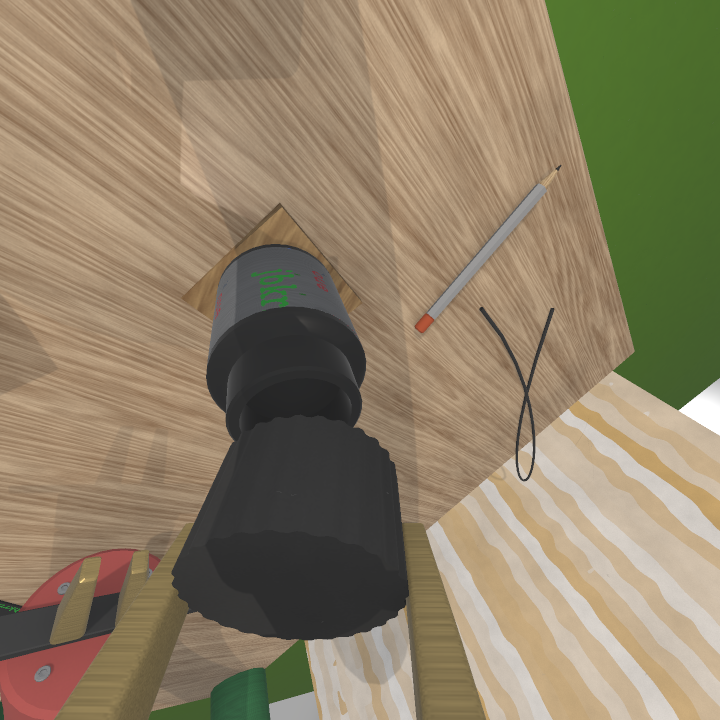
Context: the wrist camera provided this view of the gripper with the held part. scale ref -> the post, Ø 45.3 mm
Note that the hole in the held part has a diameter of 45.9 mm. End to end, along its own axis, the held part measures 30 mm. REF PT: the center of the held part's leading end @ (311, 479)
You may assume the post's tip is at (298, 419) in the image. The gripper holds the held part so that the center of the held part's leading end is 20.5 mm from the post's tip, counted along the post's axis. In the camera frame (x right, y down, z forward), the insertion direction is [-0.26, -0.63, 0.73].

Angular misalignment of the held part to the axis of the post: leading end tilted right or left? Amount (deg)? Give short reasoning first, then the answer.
Leading end at (311, 479)
30 mm back along its center line: (292, 595)
If it were straight, that would be at (331, 596)
The difference has a component of 38.1 px left
At about 4.65 px/mm, that's 38.1 / 4.65 = 8.2 mm
Its tail end leans asin(8.2 / 30) = 16° that way, so its leading end points right
=> Right, 16 degrees
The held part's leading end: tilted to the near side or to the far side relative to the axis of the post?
Far side
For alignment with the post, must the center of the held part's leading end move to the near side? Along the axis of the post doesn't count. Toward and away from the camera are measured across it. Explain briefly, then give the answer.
Leading end at (311, 479), post at (298, 419)
Gap along the axis ≈ 20.5 mm
Pushed straight on, it lands at (302, 425)
Its miss has a component of 7.3 px to the far side
Scale that way ≈ 1.9 px/mm
Offset = 7.3 / 1.9 = 3.8 mm
=> Yes
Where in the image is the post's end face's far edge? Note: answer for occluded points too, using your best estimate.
(304, 456)
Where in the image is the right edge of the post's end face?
(360, 407)
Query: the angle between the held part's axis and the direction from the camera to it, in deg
53 degrees
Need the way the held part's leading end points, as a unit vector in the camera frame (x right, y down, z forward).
[0.01, -0.53, 0.85]
